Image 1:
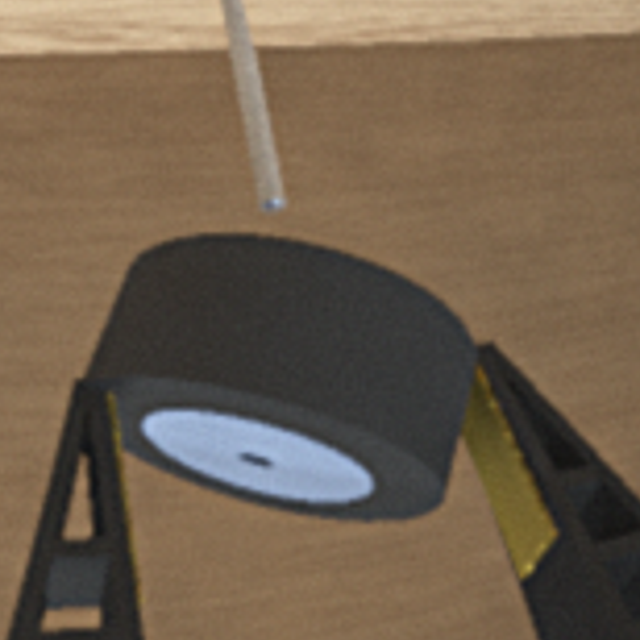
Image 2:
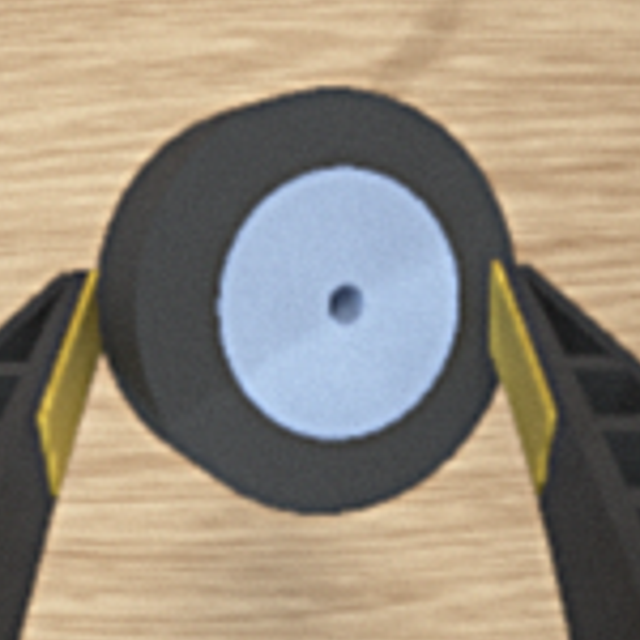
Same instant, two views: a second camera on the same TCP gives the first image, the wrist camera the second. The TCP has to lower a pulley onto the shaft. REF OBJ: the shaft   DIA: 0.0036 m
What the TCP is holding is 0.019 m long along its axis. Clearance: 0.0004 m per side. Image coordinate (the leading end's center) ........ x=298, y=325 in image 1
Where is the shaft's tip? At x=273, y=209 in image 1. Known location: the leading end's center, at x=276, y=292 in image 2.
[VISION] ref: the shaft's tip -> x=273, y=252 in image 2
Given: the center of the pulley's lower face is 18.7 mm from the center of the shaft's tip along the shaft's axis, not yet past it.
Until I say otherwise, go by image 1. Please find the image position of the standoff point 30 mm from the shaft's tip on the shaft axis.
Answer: x=307, y=417
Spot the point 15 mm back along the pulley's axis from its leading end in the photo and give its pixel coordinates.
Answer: x=265, y=433
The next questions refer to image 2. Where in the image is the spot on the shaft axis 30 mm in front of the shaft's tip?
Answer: x=268, y=268
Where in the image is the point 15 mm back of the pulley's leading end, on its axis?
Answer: x=330, y=301
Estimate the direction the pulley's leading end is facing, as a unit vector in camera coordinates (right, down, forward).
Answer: [-0.27, -0.11, 0.96]
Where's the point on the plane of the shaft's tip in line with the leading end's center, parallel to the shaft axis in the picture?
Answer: x=278, y=279
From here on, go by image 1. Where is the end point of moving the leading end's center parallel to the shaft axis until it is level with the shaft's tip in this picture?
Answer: x=276, y=197
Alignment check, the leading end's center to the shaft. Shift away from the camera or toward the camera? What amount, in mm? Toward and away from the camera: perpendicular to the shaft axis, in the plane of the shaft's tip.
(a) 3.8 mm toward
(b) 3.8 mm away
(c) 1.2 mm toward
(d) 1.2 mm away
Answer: b
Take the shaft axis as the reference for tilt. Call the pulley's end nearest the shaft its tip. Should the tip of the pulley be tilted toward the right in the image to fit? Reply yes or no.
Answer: no
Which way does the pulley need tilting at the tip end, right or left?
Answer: Left
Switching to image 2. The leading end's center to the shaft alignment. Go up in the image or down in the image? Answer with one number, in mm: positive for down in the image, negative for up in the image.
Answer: -3.8
